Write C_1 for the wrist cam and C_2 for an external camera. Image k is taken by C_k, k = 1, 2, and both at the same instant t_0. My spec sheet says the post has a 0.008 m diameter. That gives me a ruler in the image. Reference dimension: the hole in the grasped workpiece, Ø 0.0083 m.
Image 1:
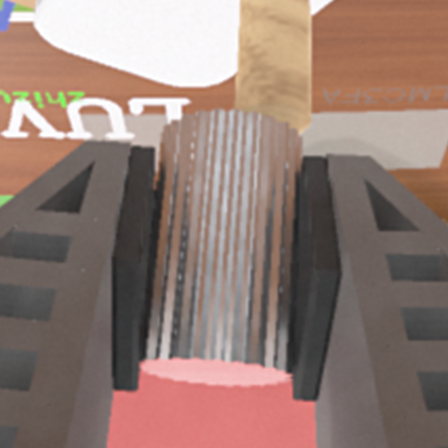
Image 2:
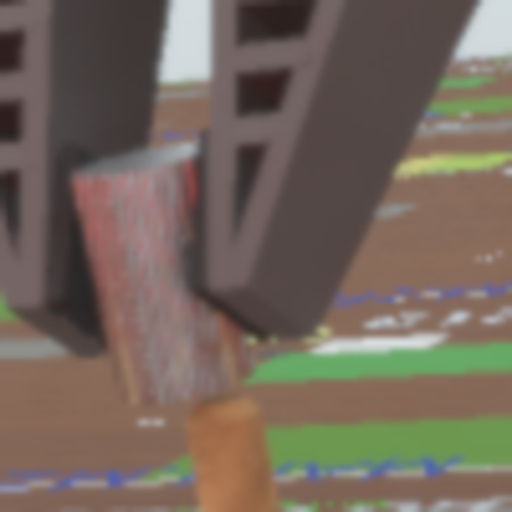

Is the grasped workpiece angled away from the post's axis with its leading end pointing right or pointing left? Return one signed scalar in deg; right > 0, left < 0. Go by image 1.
2
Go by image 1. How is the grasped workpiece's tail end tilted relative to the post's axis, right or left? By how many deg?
left, 2°
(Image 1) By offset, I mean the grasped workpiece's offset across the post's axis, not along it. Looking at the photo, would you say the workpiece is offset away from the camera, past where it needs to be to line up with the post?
No
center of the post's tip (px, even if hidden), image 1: (272, 134)
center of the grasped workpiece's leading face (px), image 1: (232, 139)
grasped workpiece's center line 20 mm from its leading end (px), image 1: (217, 333)
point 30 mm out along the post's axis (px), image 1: (263, 427)
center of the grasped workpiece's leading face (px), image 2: (187, 385)
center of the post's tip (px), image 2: (220, 399)
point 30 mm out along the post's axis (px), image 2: (168, 112)
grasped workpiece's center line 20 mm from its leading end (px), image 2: (146, 197)
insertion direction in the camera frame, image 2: [0.18, 0.98, 0.09]
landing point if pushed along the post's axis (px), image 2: (189, 398)
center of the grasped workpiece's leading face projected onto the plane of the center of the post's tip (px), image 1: (232, 126)
